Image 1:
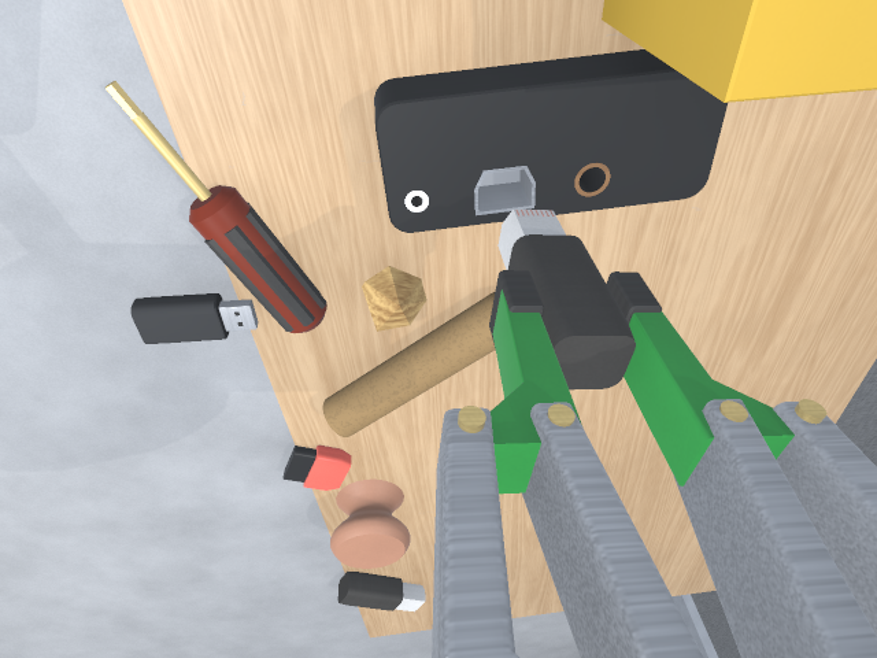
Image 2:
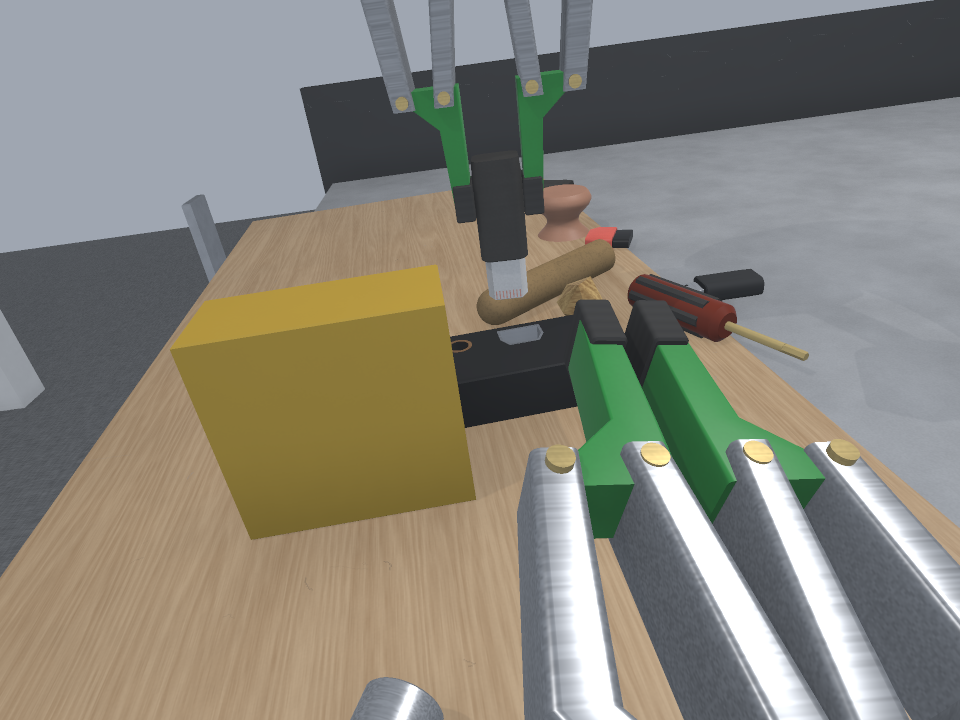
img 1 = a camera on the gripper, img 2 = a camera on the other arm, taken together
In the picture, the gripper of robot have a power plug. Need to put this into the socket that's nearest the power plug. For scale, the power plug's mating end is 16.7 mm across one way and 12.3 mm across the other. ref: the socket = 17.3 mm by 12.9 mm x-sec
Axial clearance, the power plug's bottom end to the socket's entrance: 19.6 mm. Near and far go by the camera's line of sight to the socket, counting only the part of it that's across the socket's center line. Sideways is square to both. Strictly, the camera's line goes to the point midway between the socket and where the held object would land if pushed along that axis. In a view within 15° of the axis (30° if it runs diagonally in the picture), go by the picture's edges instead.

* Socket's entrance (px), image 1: (505, 190)
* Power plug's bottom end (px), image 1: (528, 228)
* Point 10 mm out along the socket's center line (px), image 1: (511, 205)
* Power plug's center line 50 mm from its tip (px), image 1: (579, 341)
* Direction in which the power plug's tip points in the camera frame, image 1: [-0.10, -0.65, 0.76]
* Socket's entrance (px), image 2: (521, 334)
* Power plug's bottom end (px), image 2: (508, 293)
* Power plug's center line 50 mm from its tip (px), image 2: (496, 175)
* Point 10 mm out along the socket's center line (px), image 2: (519, 314)
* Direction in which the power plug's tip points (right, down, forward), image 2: [0.12, 0.86, 0.49]
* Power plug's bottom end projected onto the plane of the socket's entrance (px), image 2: (512, 333)
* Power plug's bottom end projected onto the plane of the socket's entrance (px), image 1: (515, 197)
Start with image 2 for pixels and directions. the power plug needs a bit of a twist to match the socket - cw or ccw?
ccw
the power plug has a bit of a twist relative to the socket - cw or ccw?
cw
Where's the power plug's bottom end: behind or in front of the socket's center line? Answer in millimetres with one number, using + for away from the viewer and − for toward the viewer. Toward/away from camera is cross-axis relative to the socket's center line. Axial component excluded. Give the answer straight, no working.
2.1
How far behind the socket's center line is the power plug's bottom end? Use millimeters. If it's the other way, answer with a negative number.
2.1
